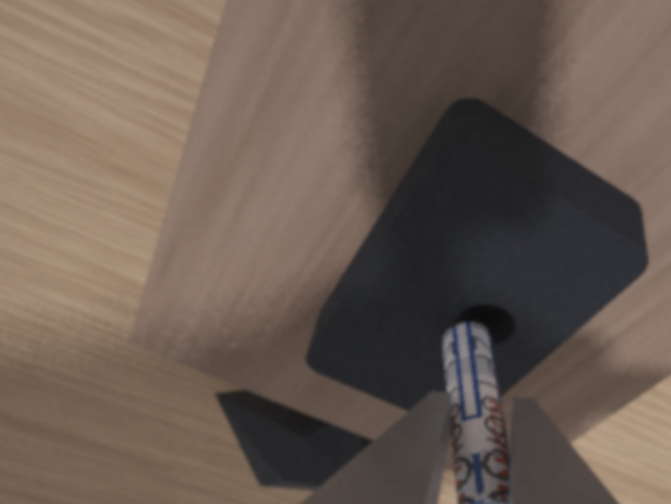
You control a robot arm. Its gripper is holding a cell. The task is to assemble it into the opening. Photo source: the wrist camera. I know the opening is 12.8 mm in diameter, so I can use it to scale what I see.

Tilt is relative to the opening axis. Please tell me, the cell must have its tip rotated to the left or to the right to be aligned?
To the right.
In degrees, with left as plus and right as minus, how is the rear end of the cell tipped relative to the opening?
-9°
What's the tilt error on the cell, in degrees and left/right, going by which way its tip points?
9° left
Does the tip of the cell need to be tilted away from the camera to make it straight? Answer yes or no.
no
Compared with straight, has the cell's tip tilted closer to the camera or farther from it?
Farther from the camera.
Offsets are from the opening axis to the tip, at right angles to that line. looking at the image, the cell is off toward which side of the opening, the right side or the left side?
the left side
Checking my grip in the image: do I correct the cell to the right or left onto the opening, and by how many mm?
Right, 3.9 mm
